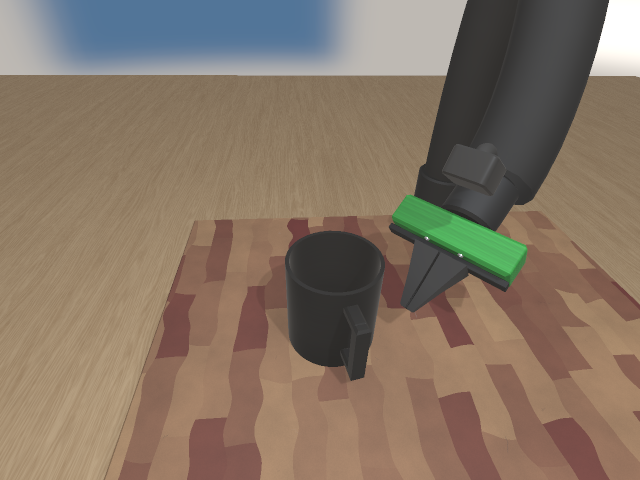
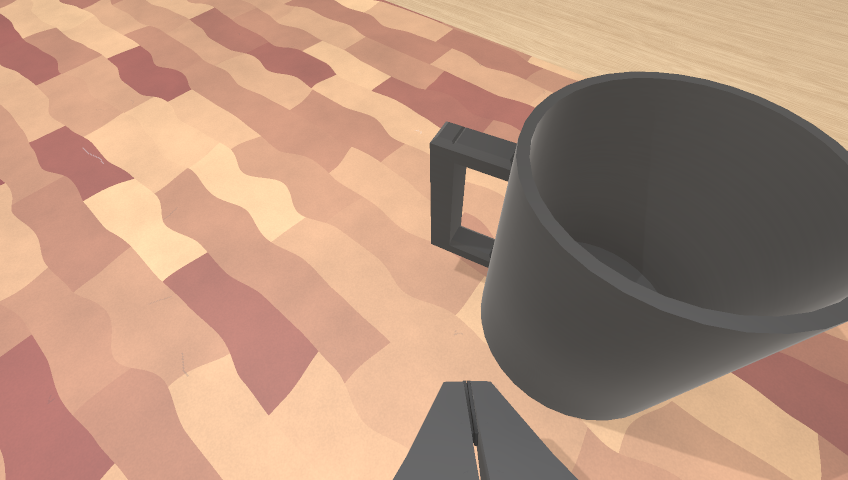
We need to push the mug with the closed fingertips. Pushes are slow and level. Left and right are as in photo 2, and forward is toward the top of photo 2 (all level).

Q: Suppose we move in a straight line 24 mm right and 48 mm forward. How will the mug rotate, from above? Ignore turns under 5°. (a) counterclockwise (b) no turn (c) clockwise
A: c

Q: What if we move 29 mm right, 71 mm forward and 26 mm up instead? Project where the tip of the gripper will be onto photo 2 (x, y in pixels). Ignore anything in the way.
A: [541, 151]

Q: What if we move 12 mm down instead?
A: [463, 395]

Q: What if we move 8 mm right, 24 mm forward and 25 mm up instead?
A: [495, 272]

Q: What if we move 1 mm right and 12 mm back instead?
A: [472, 431]
